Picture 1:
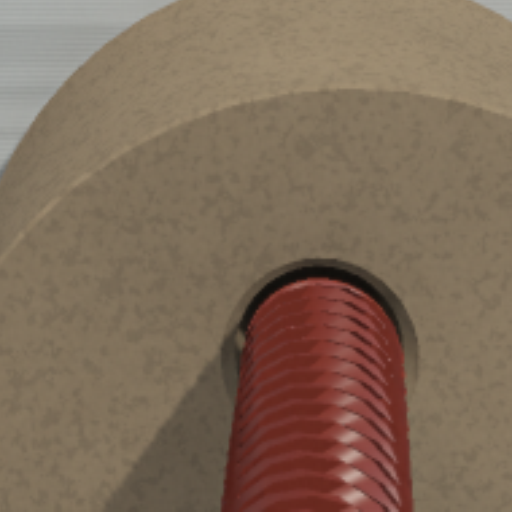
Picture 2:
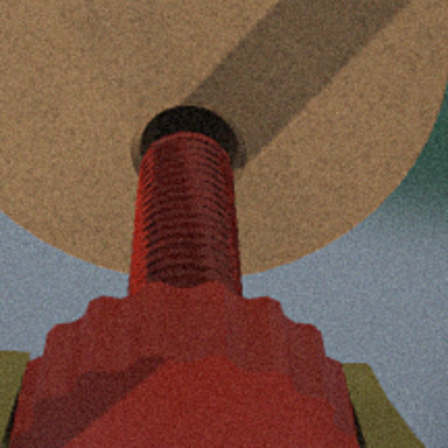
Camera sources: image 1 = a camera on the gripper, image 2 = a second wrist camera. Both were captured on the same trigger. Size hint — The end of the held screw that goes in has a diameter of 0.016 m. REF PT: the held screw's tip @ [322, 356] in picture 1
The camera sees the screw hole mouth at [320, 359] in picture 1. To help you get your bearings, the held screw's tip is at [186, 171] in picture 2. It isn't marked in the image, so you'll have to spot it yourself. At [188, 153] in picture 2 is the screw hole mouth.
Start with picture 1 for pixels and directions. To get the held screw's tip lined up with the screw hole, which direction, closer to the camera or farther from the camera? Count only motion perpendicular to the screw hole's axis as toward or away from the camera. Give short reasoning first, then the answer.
Picture 1: tip at [322, 356], screw hole at [320, 359]
Picture 2: tip at [186, 171], screw hole at [188, 153]
Let g be the gap along the axis, d the offset away from picture 1's camera, and s the offset to the right in picture 1
s ≈ 0.2 mm
In picture 1 it looks -0.2 mm out along the axis: 0.46 g + 0.89 d = -0.2
In picture 2 it looks 3.0 mm out along the axis: 0.47 g - 0.86 d + 0.2 s = 3.0
Solving: g = 3.0 mm, d = -1.8 mm
Answer: farther

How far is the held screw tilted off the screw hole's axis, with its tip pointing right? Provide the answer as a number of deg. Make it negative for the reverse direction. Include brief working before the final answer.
Tip at [322, 356]
20 mm back along its center line: [318, 481]
If it were straight, that would be at [338, 480]
The difference has a component of 20.1 px left
At about 11.81 px/mm, that's 20.1 / 11.81 = 1.7 mm
Its rear end leans asin(1.7 / 20) = 5° that way, so its tip points right
Answer: +5
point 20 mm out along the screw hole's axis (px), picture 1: [335, 480]
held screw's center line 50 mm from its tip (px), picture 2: [184, 363]
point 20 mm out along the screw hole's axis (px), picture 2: [176, 215]
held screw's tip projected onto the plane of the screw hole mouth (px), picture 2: [187, 163]
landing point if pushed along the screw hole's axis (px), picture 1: [320, 340]

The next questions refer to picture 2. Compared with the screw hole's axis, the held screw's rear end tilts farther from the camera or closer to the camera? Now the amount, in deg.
closer, 1°

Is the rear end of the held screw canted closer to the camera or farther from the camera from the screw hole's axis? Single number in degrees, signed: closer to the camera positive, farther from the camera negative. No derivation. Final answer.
+1
